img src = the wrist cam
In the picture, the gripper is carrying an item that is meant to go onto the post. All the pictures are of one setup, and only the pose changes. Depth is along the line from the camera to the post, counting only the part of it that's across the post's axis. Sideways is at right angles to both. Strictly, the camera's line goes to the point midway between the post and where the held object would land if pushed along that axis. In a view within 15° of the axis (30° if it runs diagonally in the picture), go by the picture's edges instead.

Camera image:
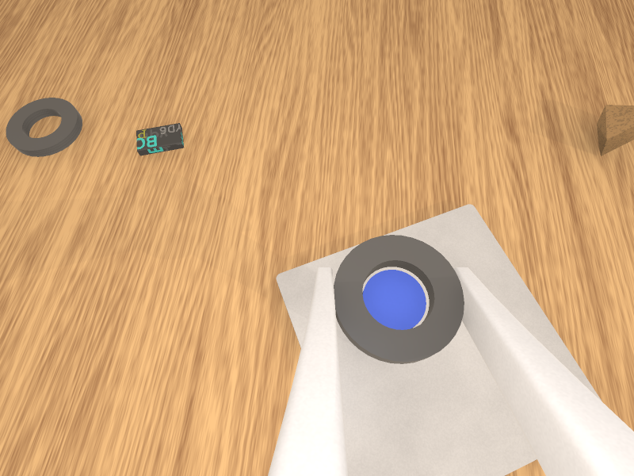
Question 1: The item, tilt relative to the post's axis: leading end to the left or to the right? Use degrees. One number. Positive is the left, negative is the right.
0
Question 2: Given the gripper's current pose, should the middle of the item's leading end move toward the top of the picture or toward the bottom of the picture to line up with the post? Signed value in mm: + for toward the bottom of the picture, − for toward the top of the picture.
0.0
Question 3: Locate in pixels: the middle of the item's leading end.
x=394, y=298
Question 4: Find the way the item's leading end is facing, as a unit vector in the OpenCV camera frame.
[0.00, 0.42, 0.91]
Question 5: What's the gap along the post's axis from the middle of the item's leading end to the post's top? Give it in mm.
0.7 mm

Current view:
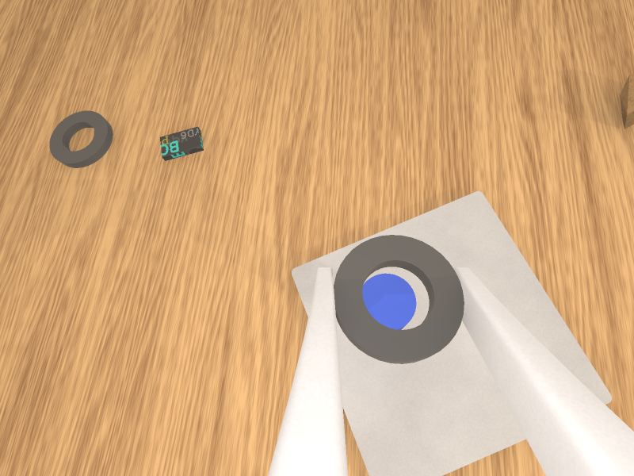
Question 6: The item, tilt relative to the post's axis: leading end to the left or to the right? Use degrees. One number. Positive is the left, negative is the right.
7
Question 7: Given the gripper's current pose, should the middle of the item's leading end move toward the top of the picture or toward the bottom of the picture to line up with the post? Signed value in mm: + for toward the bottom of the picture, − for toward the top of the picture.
-1.4
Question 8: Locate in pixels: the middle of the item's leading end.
x=394, y=298
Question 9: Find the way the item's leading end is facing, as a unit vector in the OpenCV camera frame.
[0.00, 0.42, 0.91]
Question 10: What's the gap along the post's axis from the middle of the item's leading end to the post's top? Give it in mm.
Unclear when looking along the axis: roughly 3 to 18 mm. A side view would settle it.

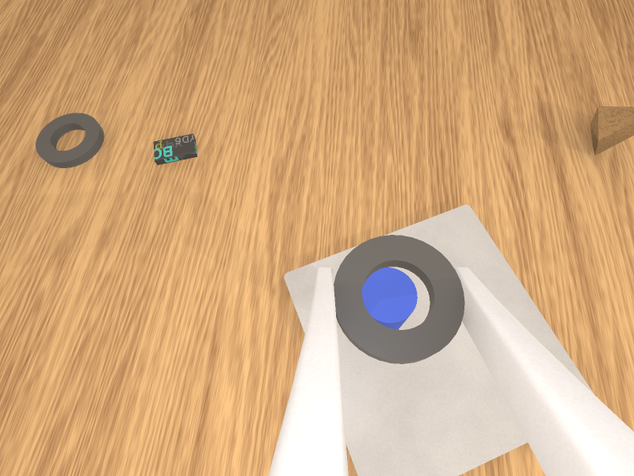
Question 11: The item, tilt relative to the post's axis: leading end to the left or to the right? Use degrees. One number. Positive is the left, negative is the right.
0
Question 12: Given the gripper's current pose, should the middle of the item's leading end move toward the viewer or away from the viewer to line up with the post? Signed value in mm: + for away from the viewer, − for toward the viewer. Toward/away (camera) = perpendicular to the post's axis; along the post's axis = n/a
4.6
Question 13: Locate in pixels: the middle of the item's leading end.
x=395, y=298
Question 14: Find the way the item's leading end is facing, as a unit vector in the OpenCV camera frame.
[0.04, 0.42, 0.91]
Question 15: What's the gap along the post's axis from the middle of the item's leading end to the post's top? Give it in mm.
12.8 mm

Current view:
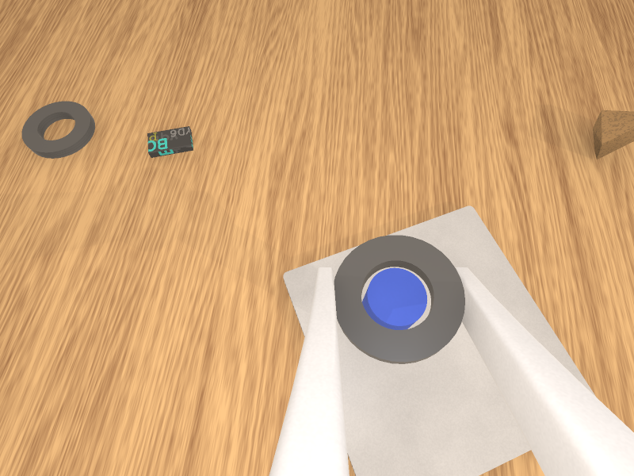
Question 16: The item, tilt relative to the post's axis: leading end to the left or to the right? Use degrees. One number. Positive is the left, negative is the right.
-7
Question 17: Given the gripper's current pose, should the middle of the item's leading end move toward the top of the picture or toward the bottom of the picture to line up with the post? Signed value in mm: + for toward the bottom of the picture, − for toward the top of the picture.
-3.2
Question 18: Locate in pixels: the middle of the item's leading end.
x=395, y=299
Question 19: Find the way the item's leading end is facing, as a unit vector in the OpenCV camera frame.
[0.13, 0.41, 0.90]
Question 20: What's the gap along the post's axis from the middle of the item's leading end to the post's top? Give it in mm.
7.7 mm

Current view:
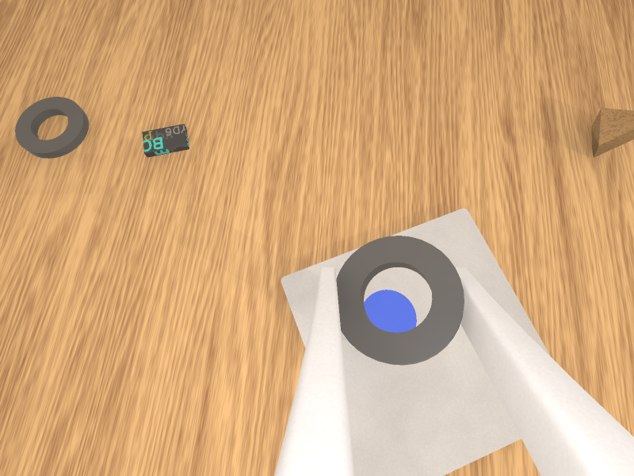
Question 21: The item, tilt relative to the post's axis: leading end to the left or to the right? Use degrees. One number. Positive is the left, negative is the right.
-19
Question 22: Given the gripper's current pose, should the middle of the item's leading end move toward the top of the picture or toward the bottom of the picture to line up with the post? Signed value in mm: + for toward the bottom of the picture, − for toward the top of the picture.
3.7
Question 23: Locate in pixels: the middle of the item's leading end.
x=397, y=300
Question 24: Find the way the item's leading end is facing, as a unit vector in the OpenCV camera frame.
[0.32, 0.35, 0.88]
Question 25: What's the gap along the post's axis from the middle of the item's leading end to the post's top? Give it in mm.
Unclear when looking along the axis: roughly 7 to 22 mm. A side view would settle it.

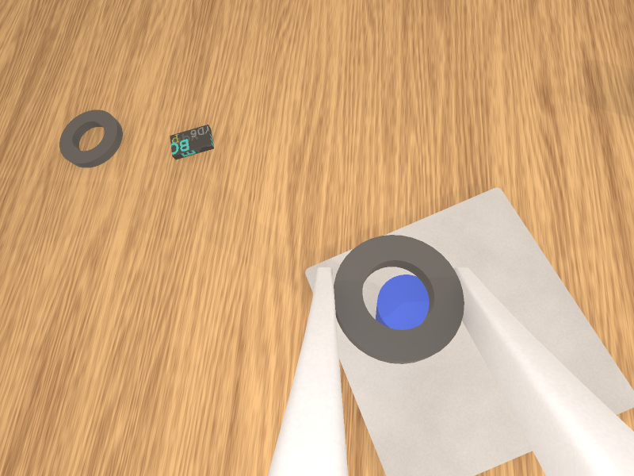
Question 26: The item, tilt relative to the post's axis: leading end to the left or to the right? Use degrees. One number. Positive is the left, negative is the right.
8
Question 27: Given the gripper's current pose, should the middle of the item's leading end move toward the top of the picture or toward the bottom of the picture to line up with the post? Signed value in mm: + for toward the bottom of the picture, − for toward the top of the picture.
0.1
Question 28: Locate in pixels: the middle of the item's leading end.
x=394, y=298
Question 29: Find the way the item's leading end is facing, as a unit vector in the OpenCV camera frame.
[0.00, 0.42, 0.91]
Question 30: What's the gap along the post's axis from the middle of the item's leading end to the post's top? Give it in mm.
Unclear when looking along the axis: roughly 0 to 15 mm. A side view would settle it.

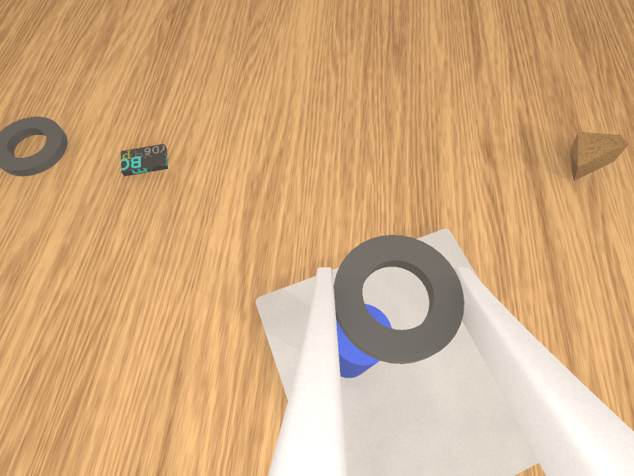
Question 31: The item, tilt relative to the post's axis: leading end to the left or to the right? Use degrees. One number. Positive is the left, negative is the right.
-1
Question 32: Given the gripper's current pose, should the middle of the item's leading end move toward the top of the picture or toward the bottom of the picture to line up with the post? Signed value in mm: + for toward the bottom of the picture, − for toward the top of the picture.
9.3
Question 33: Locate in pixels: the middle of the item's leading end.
x=394, y=298
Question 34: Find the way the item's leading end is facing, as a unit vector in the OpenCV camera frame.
[0.00, 0.42, 0.91]
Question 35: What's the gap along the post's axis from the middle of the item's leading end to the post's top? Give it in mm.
Unclear when looking along the axis: roughly 1 to 15 mm. A side view would settle it.

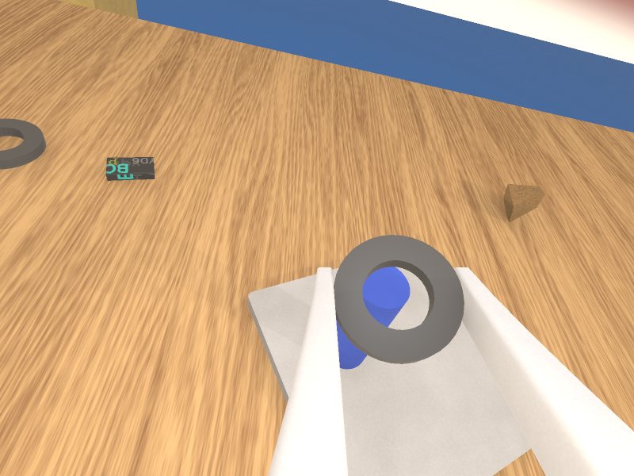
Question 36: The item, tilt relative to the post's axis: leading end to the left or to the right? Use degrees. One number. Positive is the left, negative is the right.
-1
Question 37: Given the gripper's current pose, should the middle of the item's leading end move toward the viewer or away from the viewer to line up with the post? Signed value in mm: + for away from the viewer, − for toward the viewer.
9.7
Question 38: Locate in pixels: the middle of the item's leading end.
x=394, y=298
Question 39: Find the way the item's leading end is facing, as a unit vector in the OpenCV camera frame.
[0.00, 0.42, 0.91]
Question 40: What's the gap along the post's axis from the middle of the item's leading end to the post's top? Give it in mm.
7.9 mm
